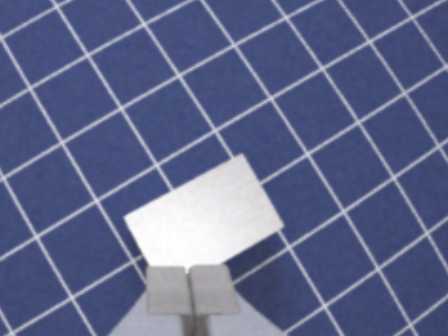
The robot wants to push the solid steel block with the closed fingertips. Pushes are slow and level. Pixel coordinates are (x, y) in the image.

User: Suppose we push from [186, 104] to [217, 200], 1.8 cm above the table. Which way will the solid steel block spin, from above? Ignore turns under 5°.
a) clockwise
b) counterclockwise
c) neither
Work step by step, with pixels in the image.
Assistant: In the image, it goes mostly down.
The center of mass is at [202, 225].
The push's line passes right of the center of mass.
Pushing down, right of the center of mass, turns it clockwise.
Answer: a
